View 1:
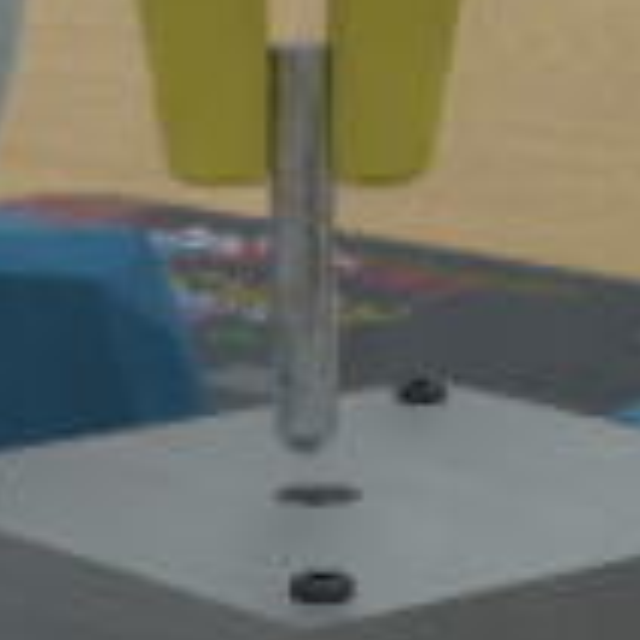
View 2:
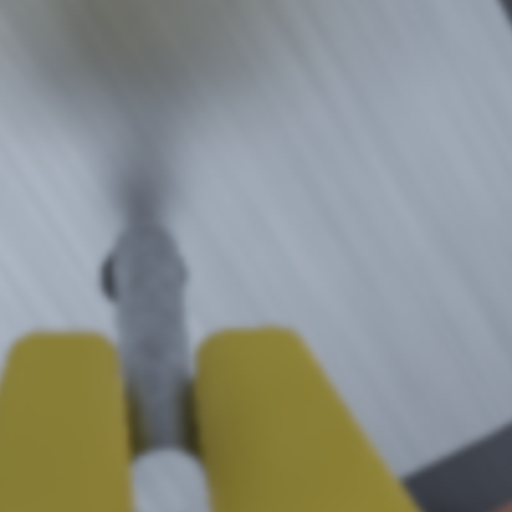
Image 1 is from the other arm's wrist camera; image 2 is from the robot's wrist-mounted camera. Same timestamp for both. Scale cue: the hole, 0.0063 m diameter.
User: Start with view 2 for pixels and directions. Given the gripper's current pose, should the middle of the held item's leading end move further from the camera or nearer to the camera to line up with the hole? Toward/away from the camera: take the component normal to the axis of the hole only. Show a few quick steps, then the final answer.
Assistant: View 2: tip at (144, 237), hole at (143, 276)
View 1: tip at (307, 454), hole at (317, 495)
Let g be the gap along the axis, d the offset away from view 2's camera, and s the offset to the right in view 2
s ≈ 0.5 mm
In view 2 it looks -2.8 mm out along the axis: 0.51 g + 0.86 d = -2.8
In view 1 it looks 2.8 mm out along the axis: 0.97 g - 0.22 d + 0.06 s = 2.8
Solving: g = 1.9 mm, d = -4.4 mm
Answer: further
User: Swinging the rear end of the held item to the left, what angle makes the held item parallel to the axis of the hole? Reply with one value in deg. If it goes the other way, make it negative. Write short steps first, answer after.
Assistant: Tip at (144, 237)
20 mm back along its center line: (157, 395)
If it were straight, that would be at (164, 395)
The difference has a component of 7.0 px to the left
At about 16.47 px/mm, that's 7.0 / 16.47 = 0.4 mm
Its rear end leans asin(0.4 / 20) = 1° that way, so its tip points to the right
Answer: -1
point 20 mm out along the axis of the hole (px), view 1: (317, 209)
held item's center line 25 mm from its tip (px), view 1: (299, 102)
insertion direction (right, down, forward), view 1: [-0.01, 0.99, 0.11]
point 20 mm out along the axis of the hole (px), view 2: (161, 435)
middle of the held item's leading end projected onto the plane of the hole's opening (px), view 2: (143, 224)
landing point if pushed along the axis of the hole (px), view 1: (307, 481)
